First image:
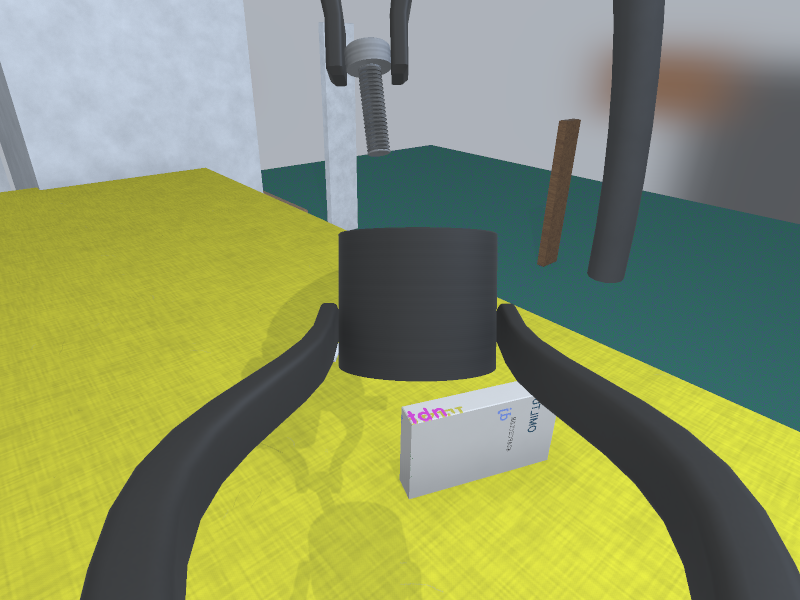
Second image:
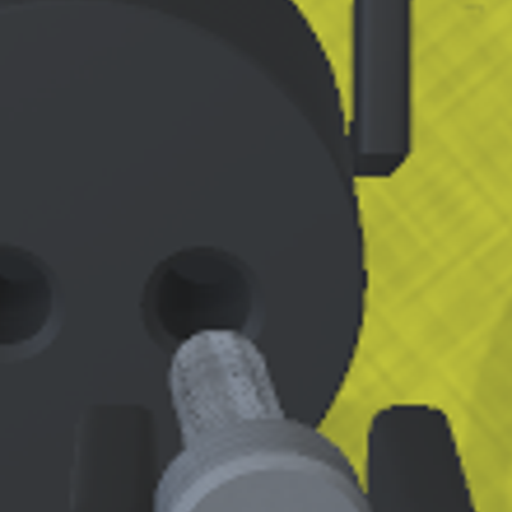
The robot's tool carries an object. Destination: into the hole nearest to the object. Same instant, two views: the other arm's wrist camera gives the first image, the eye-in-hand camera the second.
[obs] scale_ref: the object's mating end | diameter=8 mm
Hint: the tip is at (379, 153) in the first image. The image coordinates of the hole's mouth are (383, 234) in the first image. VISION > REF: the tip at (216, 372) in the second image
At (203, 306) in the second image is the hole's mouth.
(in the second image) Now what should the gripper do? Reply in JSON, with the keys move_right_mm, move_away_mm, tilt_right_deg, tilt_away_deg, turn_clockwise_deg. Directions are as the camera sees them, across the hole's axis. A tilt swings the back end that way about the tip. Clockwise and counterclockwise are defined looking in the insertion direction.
{"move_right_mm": -1.4, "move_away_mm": 3.6, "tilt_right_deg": -7, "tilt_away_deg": 0, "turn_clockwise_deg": 0}
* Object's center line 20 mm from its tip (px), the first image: (372, 93)
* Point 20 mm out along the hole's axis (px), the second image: (199, 384)
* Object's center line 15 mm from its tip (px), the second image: (237, 444)
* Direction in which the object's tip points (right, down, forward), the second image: [-0.09, -0.35, 0.93]
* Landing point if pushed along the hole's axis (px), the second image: (219, 270)
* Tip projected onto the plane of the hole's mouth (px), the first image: (379, 233)
